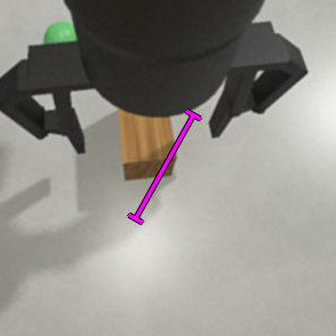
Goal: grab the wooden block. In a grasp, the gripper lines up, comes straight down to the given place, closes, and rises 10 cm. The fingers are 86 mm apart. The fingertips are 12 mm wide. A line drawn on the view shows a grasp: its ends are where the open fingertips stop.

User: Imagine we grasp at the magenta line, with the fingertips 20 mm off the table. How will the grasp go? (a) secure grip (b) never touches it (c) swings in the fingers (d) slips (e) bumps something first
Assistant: d
